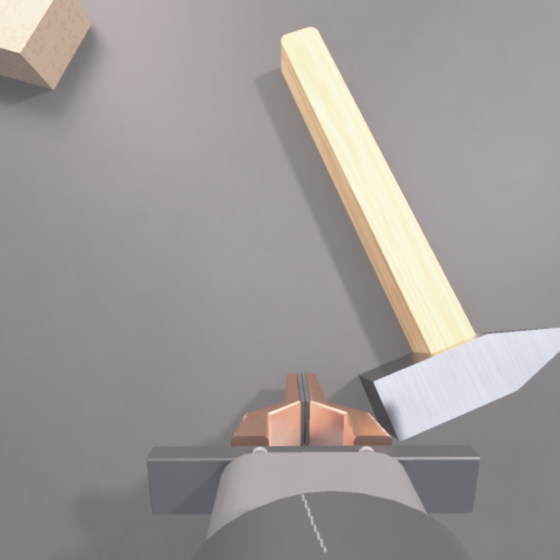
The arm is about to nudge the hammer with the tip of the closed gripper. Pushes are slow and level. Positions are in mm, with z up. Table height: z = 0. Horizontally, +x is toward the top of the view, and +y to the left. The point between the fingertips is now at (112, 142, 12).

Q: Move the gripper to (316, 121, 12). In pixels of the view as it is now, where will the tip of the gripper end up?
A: (329, 62)

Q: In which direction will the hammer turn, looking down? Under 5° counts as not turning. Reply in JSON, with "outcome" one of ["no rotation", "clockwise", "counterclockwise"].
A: {"outcome": "clockwise"}
